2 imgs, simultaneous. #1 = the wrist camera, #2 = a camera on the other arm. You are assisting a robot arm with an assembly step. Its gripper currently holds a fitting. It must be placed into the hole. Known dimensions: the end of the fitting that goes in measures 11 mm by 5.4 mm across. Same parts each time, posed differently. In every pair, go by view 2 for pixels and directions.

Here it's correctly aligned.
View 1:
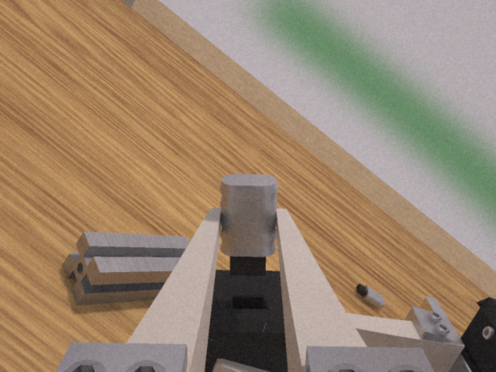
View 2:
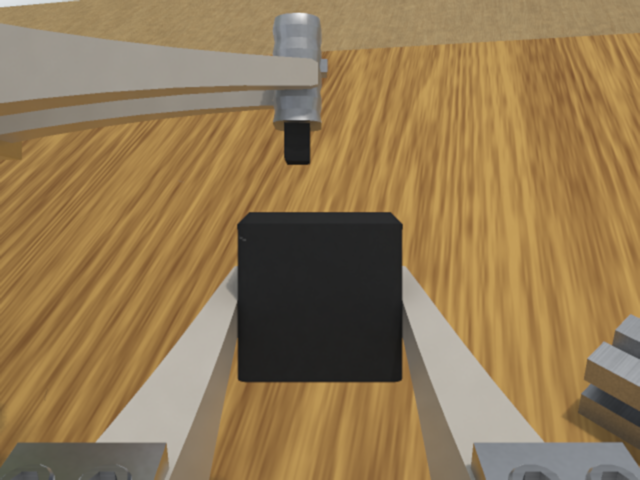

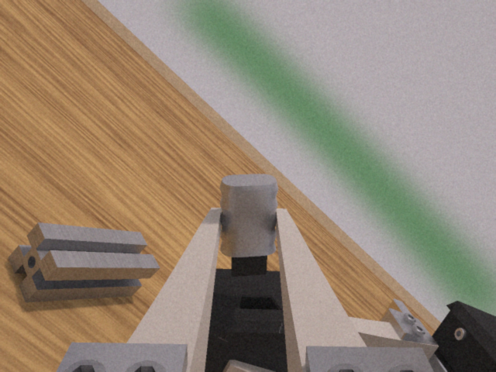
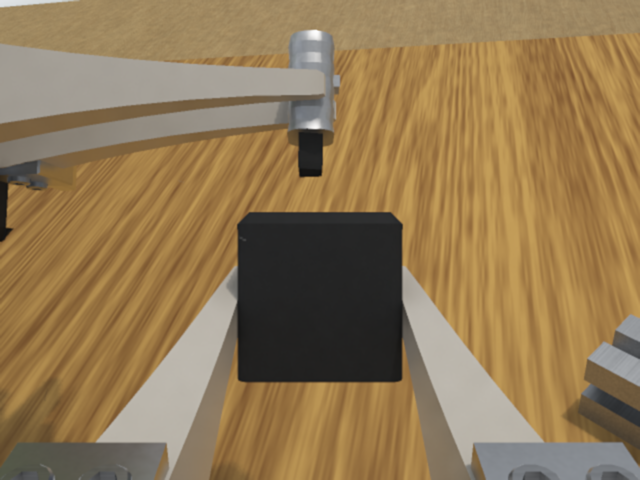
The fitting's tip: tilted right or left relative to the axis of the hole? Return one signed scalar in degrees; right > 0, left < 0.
-1

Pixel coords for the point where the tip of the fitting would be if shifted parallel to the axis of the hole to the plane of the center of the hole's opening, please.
(310, 213)
